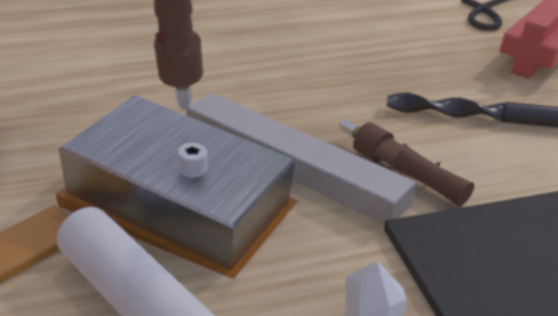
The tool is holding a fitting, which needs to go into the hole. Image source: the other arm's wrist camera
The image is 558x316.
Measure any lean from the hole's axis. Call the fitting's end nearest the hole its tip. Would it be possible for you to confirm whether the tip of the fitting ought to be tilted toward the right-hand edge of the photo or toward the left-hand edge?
It ought to be tilted toward the left-hand edge.
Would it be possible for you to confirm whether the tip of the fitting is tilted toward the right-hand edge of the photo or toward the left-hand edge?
It is tilted toward the right-hand edge.
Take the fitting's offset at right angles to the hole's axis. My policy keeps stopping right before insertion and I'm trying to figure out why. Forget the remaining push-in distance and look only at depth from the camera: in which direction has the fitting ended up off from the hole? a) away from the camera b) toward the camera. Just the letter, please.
b
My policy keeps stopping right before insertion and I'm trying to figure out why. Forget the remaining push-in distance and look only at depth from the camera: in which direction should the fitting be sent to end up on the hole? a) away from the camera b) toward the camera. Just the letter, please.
a
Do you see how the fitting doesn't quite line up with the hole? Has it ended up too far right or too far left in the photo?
It's ended up too far left.
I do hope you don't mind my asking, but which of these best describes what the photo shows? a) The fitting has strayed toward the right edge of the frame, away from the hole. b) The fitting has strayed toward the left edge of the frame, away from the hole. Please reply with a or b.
b
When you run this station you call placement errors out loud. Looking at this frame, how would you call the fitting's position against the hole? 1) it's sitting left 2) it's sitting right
1
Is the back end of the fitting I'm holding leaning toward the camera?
Yes.
